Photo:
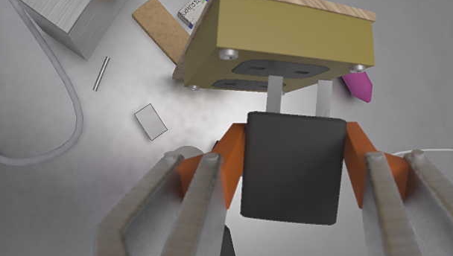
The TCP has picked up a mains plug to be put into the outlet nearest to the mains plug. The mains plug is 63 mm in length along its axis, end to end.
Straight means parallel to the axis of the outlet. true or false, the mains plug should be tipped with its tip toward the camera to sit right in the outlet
false
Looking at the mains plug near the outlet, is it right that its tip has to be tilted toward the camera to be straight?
No
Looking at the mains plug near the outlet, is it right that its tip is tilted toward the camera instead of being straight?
Yes
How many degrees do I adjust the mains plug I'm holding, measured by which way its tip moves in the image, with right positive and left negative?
-5.5°
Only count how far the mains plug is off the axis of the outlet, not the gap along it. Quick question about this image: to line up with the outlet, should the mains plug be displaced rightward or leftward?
It should be displaced leftward.
